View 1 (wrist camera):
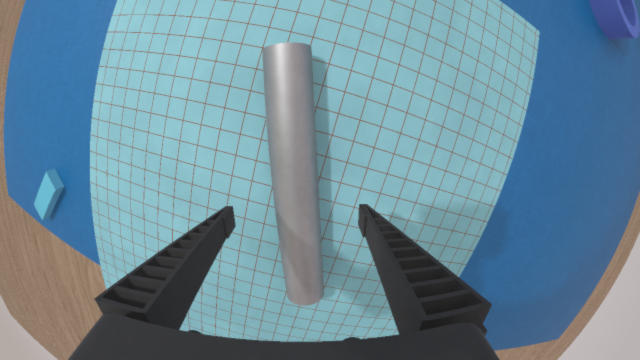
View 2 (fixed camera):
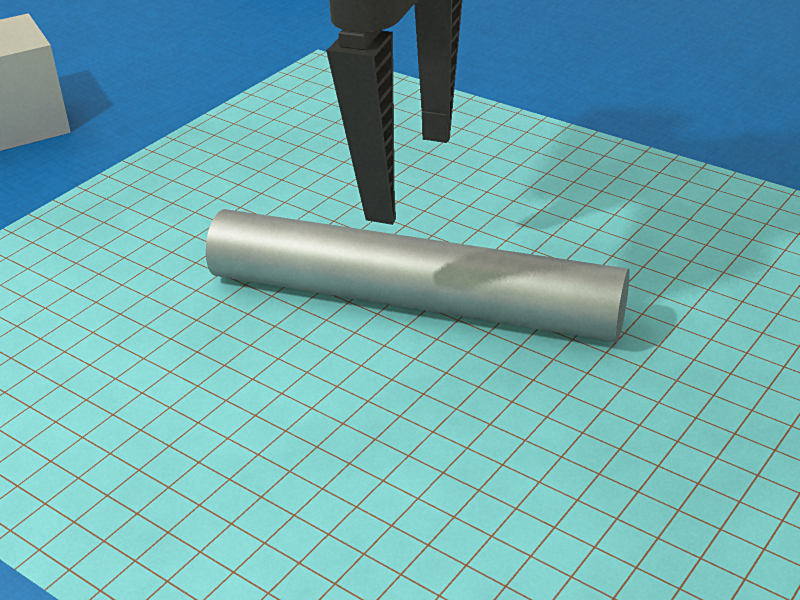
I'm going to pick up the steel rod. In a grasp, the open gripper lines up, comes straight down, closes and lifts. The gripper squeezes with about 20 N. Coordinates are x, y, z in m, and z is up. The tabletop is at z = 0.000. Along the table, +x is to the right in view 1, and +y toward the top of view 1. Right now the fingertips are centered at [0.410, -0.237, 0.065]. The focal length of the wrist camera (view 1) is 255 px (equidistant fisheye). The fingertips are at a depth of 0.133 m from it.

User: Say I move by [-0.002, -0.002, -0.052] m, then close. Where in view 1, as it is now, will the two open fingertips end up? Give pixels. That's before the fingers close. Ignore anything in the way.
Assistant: [251, 189] and [343, 187]

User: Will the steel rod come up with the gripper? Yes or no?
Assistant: Yes

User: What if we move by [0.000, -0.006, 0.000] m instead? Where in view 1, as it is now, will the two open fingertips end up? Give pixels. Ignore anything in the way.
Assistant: [235, 225] and [357, 223]

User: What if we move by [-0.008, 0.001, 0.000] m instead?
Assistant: [221, 214] and [344, 212]

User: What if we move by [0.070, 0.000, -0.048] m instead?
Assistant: [351, 187] and [435, 185]

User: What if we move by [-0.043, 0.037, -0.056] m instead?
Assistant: [198, 138] and [286, 133]

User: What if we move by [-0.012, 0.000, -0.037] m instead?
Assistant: [232, 193] and [330, 192]

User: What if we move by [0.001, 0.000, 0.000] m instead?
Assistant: [235, 216] and [359, 214]

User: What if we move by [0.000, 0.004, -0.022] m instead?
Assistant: [243, 195] and [352, 193]

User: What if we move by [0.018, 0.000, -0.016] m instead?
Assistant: [270, 205] and [383, 202]
